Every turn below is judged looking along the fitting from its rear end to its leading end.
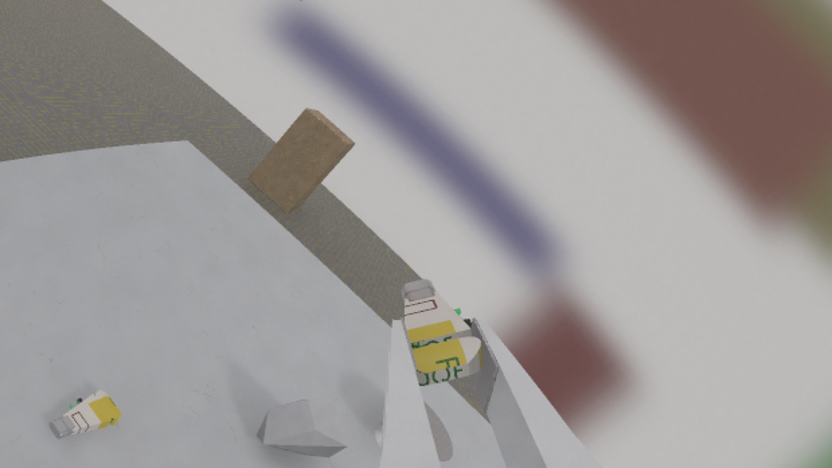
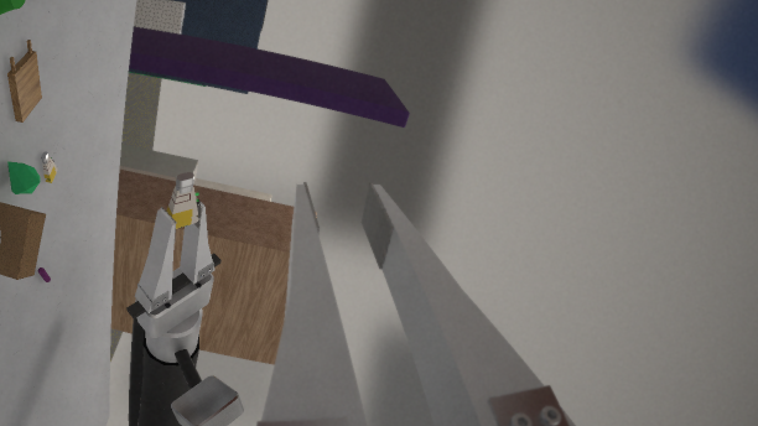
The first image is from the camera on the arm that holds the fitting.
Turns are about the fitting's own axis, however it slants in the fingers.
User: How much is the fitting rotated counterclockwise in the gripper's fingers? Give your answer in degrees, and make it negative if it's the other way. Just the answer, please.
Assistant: 16
